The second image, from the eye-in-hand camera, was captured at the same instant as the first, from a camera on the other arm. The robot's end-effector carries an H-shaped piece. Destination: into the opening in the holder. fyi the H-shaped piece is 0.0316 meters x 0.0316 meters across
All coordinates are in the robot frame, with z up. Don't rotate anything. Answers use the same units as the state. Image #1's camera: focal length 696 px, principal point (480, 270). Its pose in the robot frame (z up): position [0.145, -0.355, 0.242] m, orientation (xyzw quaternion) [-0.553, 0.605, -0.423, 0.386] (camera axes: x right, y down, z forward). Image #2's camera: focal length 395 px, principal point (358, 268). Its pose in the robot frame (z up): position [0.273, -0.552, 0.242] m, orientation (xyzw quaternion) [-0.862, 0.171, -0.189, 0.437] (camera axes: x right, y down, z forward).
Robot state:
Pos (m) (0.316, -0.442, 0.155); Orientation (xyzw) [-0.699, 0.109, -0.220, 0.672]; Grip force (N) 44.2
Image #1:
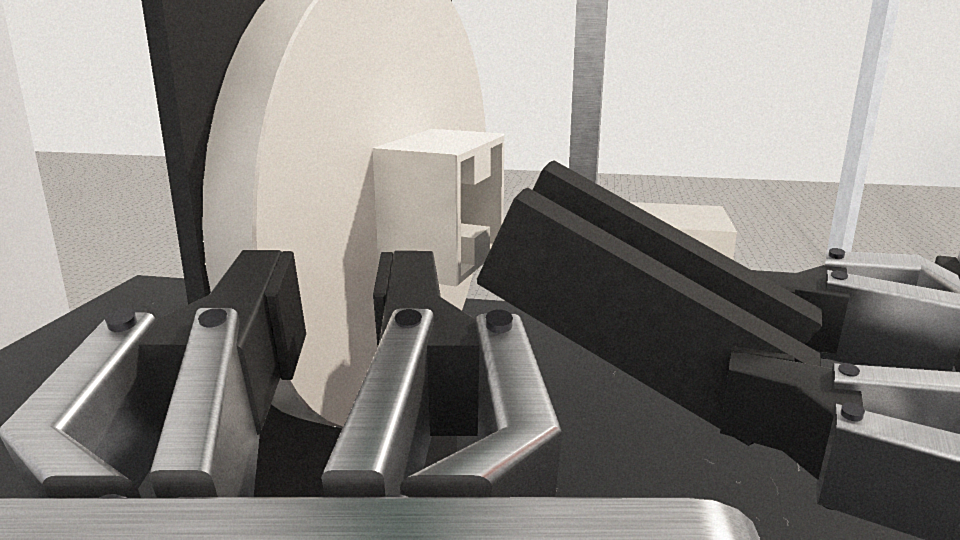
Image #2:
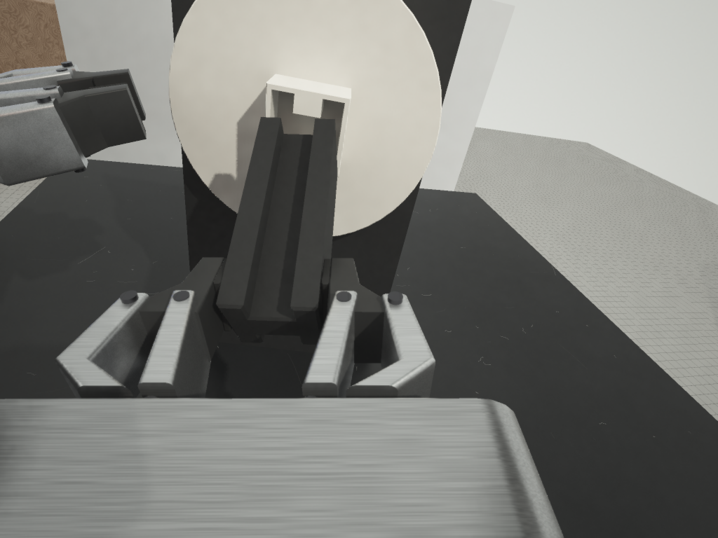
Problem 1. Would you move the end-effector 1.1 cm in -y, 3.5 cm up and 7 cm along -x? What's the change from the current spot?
(-0.070, -0.011, 0.035)
